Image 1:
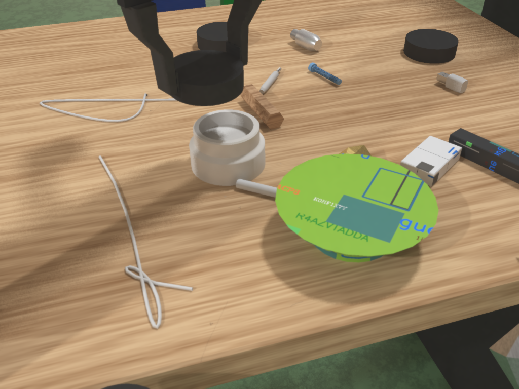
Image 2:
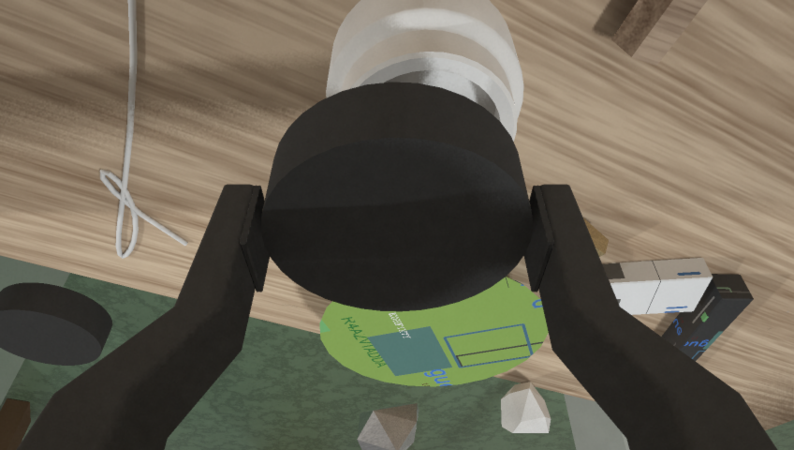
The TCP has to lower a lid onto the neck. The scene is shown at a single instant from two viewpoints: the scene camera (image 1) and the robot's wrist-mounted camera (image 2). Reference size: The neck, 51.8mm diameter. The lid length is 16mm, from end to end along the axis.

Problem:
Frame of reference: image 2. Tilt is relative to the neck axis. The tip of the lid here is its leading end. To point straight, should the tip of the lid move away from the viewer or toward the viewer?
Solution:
away

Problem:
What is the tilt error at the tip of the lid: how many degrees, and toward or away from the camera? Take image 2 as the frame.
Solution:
2° toward the camera

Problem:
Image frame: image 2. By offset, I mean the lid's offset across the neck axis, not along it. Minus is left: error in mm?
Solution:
-8 mm

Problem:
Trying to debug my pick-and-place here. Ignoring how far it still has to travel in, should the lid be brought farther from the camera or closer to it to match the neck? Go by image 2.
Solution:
Farther

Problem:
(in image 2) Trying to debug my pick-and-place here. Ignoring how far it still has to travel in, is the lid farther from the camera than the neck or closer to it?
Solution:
Closer
